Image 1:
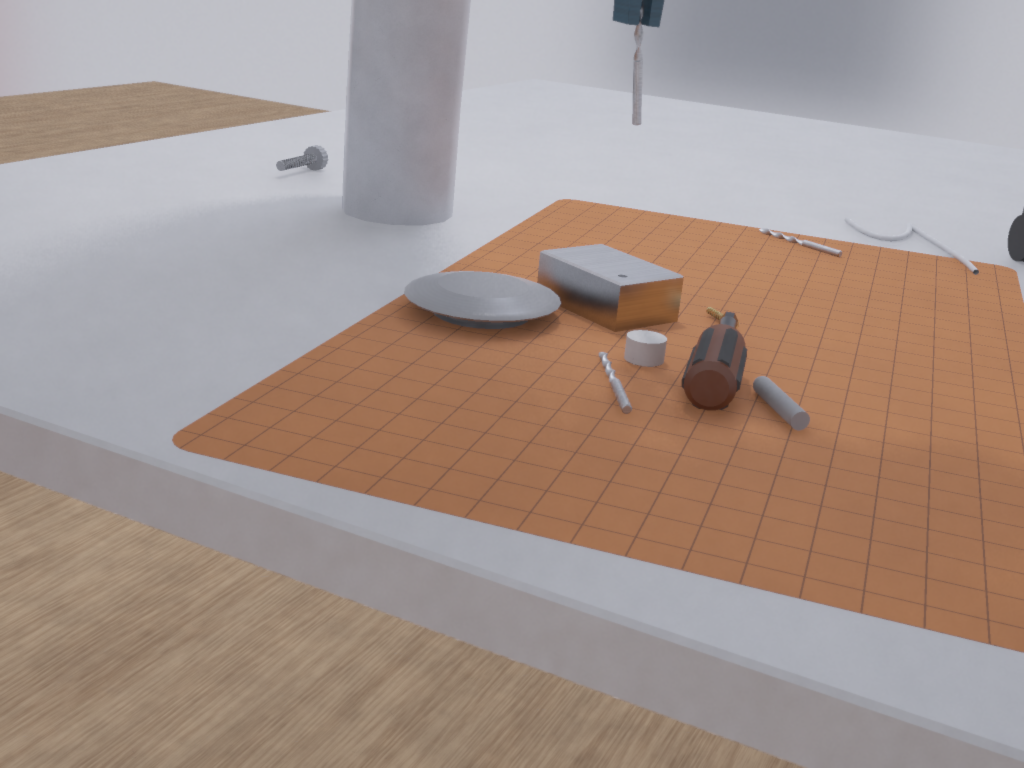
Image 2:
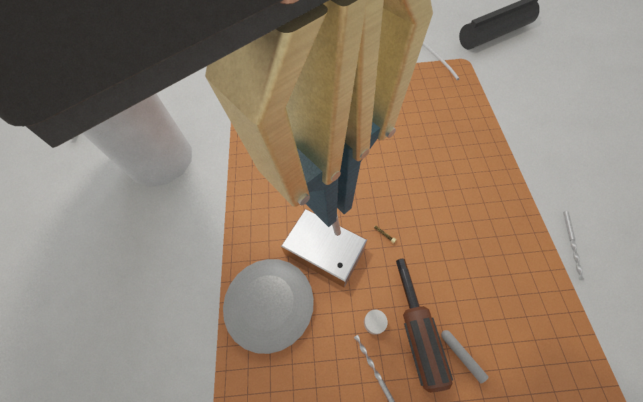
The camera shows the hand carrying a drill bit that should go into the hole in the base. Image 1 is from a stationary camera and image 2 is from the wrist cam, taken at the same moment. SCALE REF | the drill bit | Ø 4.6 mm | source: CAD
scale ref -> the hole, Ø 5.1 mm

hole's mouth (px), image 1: (622, 276)
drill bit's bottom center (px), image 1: (636, 124)
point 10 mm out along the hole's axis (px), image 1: (624, 257)
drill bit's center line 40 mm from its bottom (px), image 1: (638, 42)
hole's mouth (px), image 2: (340, 265)
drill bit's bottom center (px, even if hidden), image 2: (337, 232)
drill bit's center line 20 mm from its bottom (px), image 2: (335, 222)
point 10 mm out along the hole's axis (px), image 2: (340, 262)
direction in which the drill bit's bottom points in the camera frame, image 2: [0.12, 0.41, 0.91]
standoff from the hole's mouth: 78 mm
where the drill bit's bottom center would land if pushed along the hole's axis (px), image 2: (337, 265)
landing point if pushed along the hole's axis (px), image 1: (618, 275)
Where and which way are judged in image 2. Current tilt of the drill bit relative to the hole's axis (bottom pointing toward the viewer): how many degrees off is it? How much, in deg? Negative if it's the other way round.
-4
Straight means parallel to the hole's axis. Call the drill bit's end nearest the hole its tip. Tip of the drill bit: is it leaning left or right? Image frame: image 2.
Right.
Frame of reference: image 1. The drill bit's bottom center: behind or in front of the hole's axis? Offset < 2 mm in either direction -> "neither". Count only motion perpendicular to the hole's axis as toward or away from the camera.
neither
